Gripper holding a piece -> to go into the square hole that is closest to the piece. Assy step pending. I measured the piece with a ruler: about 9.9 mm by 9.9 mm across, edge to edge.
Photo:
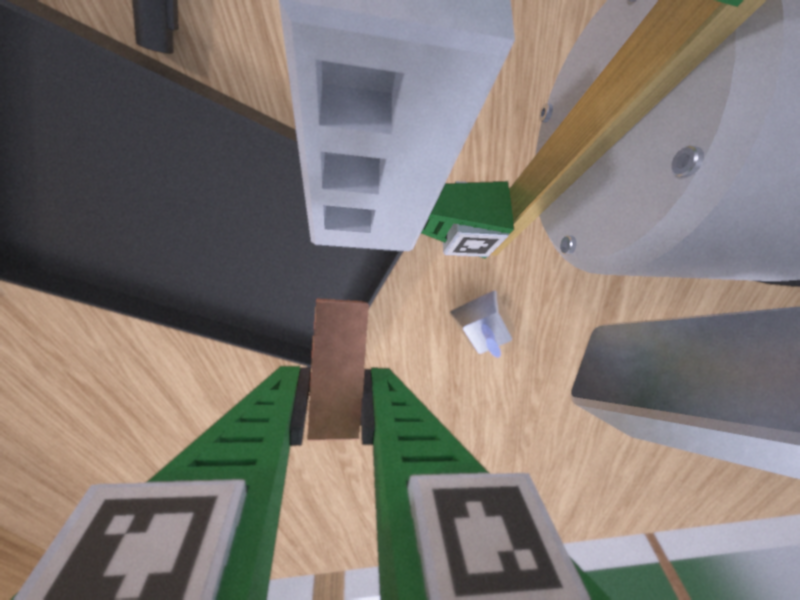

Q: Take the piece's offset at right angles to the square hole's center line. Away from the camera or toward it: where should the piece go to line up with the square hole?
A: Away from it

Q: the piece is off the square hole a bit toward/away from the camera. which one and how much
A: toward, 4.2 mm

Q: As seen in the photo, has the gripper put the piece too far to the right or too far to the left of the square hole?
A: It has put it too far to the left.

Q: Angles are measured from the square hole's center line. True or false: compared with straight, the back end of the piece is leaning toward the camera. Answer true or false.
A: false

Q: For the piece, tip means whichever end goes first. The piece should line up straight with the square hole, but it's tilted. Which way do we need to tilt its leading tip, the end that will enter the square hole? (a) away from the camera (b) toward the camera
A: a

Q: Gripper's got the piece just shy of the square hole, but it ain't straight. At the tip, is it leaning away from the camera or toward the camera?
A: Toward
